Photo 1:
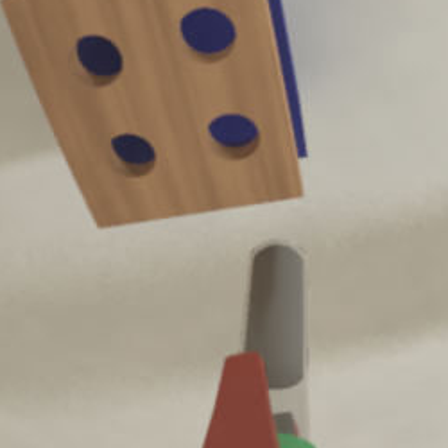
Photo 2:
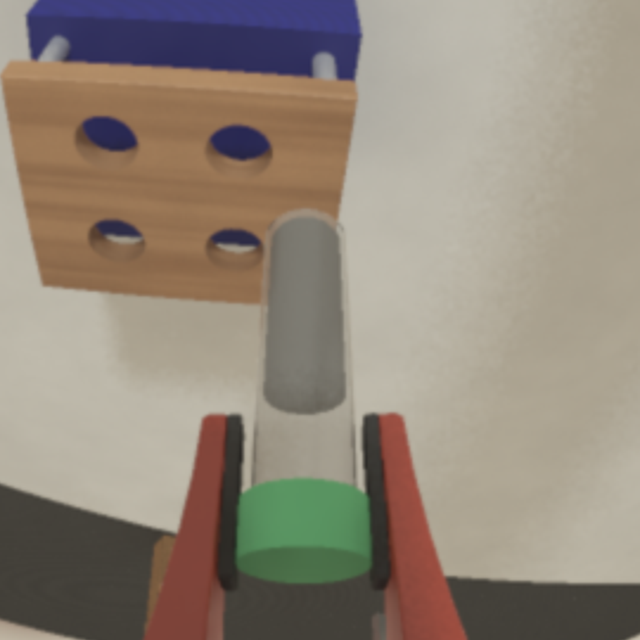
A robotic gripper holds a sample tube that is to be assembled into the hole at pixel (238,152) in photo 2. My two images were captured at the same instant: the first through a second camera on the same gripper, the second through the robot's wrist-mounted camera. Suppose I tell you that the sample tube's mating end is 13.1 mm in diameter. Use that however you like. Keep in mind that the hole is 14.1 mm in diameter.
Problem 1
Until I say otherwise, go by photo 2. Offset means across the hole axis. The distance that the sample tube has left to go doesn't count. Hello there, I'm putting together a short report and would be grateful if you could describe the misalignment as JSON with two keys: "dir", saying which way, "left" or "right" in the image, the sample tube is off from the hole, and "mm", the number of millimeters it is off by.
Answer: {"dir": "right", "mm": 13.0}

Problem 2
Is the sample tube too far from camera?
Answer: No

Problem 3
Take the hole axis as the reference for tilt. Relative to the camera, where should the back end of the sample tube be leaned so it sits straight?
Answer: Toward the camera
